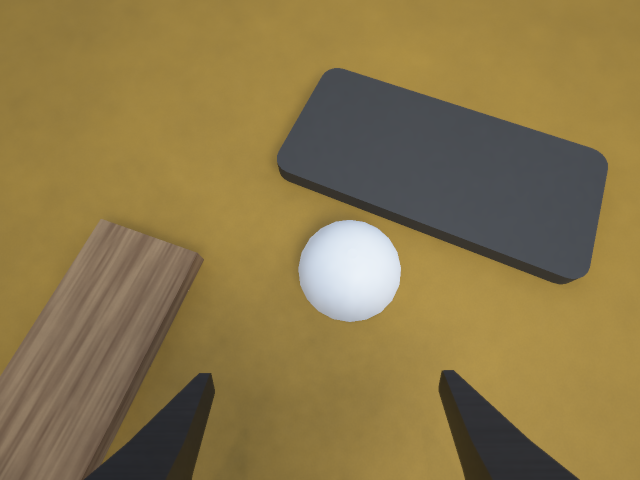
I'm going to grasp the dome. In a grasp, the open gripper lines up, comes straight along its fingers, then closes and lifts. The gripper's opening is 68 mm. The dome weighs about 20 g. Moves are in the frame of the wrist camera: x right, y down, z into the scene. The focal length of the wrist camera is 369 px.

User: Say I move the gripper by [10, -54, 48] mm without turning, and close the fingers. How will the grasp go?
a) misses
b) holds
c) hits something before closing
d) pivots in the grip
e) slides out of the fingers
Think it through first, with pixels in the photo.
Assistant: Open fingertips: [269, 214] and [428, 211]
Their height above the table: 33 mm
Way in: clear.
Between the pads: nothing. They close 8 mm to the side of it.
Answer: a

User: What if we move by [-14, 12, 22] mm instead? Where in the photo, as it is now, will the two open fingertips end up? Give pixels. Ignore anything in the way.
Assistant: [192, 392] and [381, 390]

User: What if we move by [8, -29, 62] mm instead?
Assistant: [268, 269] and [413, 267]

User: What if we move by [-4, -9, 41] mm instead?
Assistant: [231, 321] and [397, 319]

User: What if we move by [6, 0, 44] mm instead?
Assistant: [258, 341] and [420, 339]

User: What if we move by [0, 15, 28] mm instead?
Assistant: [234, 392] and [415, 390]

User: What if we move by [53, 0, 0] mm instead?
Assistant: [389, 381] and [617, 379]
